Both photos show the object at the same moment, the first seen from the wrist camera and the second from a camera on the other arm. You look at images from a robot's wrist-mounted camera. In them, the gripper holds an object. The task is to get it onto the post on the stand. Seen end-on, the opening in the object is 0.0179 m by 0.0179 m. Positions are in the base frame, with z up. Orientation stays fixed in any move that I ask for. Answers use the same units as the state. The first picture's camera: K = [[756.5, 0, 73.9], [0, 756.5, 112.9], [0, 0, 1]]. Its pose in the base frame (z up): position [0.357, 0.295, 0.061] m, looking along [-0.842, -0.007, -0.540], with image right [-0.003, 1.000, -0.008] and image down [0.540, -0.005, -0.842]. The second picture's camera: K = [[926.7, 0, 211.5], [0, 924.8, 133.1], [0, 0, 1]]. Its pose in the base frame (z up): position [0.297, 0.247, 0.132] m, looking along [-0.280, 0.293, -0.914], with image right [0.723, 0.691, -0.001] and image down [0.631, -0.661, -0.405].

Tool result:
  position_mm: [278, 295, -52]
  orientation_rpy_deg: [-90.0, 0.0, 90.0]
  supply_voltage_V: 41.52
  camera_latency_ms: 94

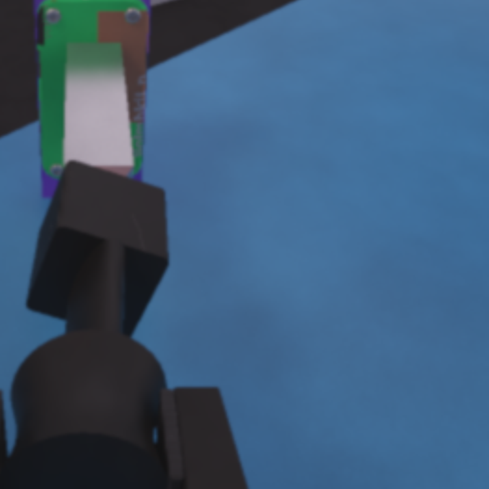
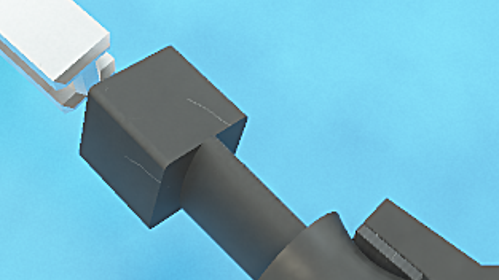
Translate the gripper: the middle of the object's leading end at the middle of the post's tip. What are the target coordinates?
[266, 295, -57]
